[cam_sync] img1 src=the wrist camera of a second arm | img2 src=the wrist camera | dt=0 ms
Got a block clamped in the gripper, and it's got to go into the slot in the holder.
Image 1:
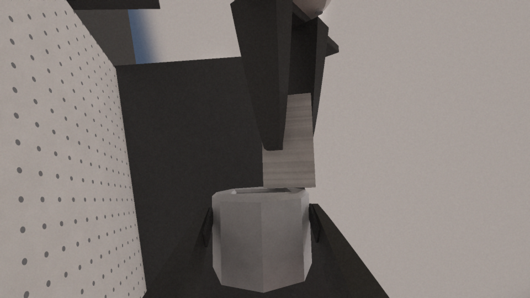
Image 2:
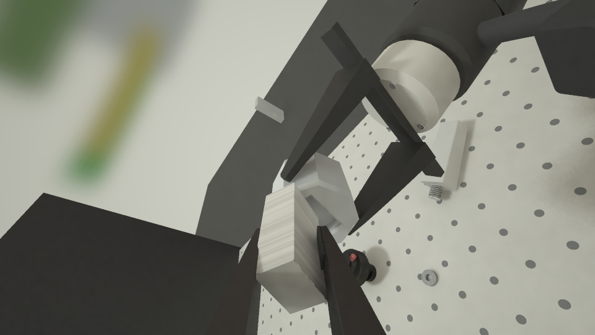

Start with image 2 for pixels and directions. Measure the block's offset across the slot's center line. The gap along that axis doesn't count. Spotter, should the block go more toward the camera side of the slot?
No
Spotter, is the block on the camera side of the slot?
Yes
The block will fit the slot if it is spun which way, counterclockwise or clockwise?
counterclockwise
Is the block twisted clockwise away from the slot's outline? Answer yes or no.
Yes
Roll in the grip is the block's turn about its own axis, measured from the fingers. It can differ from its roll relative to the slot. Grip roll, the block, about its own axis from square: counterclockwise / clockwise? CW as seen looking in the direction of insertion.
Counterclockwise
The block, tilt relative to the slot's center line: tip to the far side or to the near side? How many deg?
Near side, 1°
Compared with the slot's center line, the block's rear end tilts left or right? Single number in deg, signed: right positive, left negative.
-1
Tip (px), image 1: (290, 186)
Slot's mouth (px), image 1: (260, 190)
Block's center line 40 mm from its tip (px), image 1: (287, 115)
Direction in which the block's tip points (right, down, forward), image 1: [0.03, 0.99, -0.10]
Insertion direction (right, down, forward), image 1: [0.03, 1.00, -0.08]
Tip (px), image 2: (292, 206)
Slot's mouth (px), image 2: (314, 220)
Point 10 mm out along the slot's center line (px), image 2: (315, 233)
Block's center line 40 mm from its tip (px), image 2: (292, 269)
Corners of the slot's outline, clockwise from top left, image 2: (286, 215), (310, 197), (341, 225), (317, 241)
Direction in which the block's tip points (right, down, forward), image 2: [-0.01, -0.49, 0.87]
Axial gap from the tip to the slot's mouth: 1.5 mm
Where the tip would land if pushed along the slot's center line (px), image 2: (292, 205)
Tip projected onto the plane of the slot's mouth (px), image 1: (290, 189)
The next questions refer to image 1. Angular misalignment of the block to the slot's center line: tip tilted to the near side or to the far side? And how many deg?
Near side, 1°
